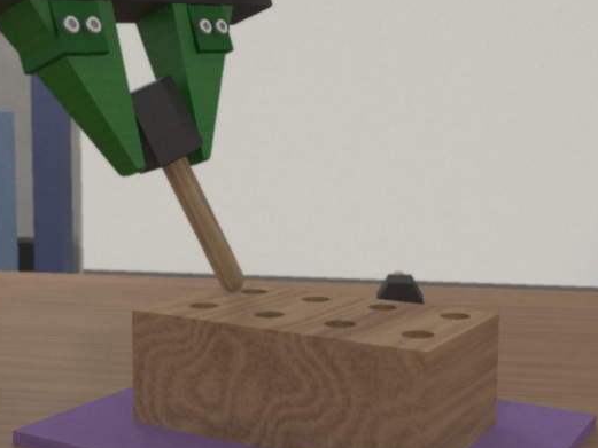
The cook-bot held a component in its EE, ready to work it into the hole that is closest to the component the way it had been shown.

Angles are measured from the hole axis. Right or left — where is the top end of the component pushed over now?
It is pushed over to the left.
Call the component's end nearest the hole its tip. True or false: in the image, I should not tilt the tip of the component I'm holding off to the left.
False
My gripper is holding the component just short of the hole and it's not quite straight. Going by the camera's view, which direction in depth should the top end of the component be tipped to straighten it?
Away from the camera
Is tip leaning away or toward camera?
away
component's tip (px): (236, 289)
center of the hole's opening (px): (253, 291)
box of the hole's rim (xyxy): [240, 289, 267, 294]
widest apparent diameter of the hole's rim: 27 px
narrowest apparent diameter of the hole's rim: 5 px
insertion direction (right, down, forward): [-0.01, 1.00, 0.10]
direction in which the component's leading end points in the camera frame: [0.40, 0.89, 0.24]
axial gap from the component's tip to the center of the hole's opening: 0.6 mm
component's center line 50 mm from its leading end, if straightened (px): (236, 144)
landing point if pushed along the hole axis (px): (236, 291)
